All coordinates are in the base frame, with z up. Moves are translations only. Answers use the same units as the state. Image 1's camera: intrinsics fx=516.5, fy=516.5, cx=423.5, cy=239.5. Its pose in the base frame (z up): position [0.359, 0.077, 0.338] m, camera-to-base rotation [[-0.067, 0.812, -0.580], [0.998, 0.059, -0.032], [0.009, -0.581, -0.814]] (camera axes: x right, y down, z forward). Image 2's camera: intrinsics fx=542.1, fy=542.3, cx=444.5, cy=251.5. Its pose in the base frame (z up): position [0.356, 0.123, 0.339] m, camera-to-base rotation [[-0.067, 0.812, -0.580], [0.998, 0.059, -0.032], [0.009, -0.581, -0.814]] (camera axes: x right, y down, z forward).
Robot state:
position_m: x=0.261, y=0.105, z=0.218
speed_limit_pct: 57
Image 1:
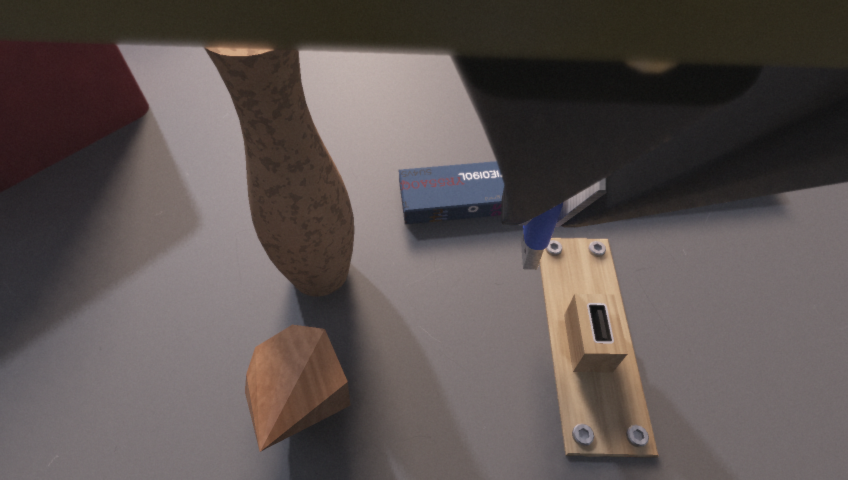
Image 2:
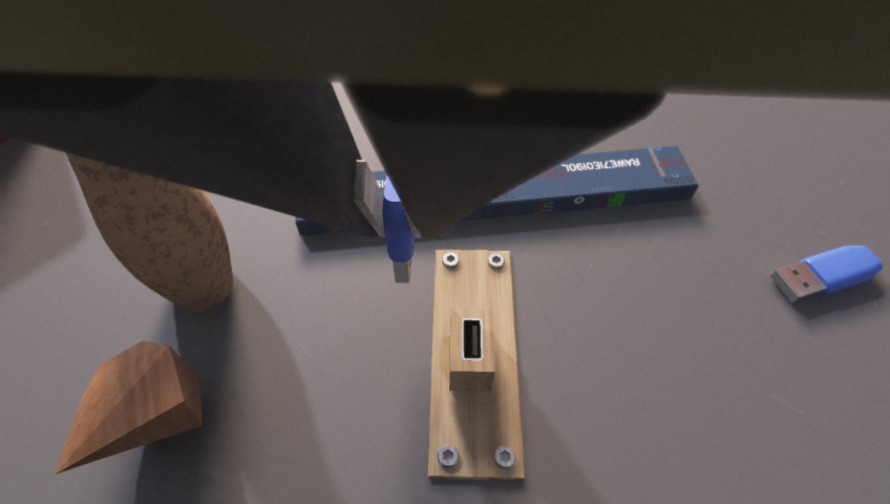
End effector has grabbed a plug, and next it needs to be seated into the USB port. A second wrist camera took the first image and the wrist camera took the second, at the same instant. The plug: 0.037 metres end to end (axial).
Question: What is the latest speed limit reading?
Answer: 57%
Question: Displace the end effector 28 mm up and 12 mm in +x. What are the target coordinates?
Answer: x=0.273, y=0.105, z=0.246
